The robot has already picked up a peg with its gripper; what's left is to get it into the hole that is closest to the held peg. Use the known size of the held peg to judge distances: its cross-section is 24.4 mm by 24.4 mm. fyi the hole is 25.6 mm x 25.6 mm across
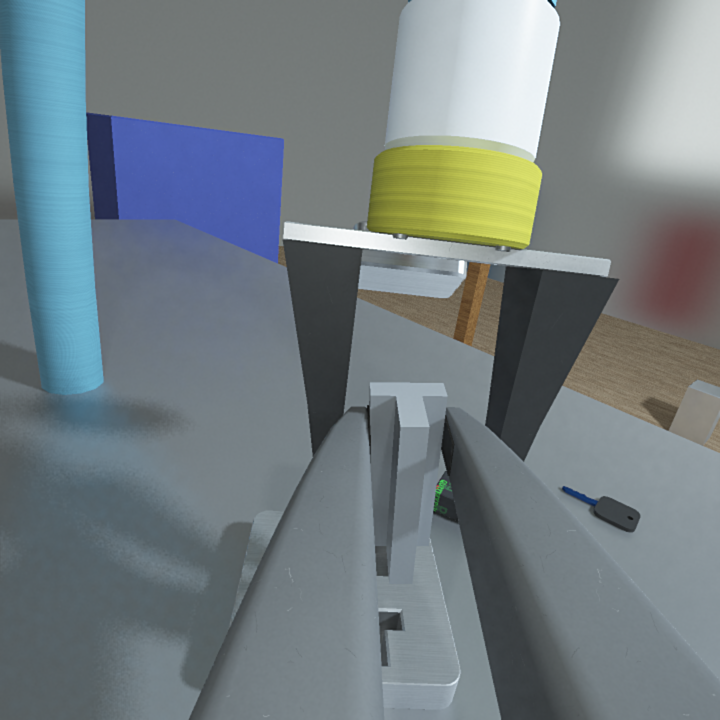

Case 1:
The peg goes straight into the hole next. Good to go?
No. Tilt the peg's top 5 deg right and 6 deg away from the camera, pivoting on its tip. Move the peg 2.7 mm left and 7.1 mm away from the camera. Then push it straight in.
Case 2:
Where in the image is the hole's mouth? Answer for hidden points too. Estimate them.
(374, 635)
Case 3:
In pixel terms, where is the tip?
(397, 555)
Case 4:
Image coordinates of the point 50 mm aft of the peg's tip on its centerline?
(406, 450)
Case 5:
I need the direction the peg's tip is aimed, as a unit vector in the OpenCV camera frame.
[-0.02, 0.88, 0.48]
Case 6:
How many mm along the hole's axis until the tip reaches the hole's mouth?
54.8 mm
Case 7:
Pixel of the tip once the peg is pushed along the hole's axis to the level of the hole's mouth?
(378, 652)
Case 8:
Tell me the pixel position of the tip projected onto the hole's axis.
(393, 539)
